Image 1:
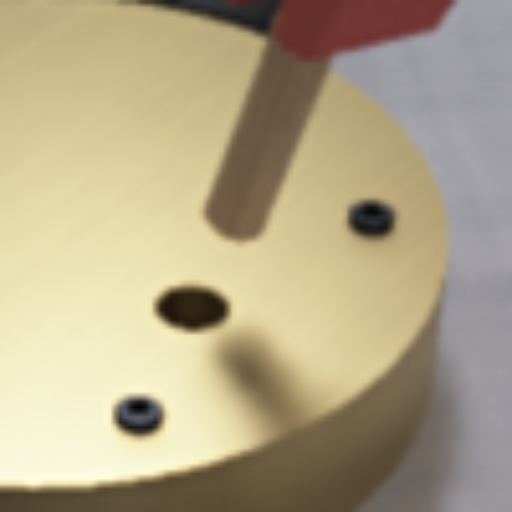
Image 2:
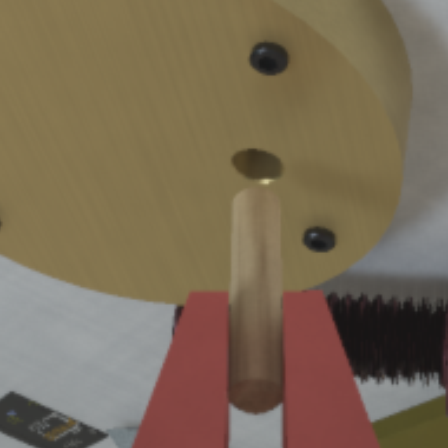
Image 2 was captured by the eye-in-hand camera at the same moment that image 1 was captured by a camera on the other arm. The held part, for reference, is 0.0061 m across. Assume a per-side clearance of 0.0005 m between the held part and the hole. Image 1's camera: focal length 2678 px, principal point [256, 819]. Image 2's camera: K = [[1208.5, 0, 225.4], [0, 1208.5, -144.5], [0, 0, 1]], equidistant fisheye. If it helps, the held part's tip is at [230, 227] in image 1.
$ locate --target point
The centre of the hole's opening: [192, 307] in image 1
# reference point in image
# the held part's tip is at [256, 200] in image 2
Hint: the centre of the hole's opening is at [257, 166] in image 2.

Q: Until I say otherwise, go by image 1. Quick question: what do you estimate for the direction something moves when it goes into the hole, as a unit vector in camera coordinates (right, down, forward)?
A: [-0.04, 0.67, 0.74]

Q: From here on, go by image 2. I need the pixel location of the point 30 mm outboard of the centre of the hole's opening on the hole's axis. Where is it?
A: [213, 357]

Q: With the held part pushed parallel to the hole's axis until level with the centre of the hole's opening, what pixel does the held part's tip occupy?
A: [266, 151]

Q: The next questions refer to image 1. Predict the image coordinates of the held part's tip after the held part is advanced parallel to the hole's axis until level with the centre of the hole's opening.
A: [227, 299]

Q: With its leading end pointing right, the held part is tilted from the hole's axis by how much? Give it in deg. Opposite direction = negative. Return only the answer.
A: -17

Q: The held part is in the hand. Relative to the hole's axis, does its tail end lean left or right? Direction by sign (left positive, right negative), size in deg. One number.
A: -17

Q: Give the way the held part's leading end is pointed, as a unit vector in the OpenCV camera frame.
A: [-0.32, 0.66, 0.67]

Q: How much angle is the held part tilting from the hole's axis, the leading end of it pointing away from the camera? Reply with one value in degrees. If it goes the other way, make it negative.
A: -2

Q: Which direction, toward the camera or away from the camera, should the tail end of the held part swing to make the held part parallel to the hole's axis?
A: Toward

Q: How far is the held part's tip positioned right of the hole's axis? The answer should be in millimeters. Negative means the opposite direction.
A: 3

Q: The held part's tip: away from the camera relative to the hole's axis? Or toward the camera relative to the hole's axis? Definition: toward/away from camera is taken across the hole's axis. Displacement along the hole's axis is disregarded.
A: Away

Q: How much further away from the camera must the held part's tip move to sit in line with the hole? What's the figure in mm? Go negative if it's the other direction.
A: -2

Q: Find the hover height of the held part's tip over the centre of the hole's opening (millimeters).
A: 8 mm
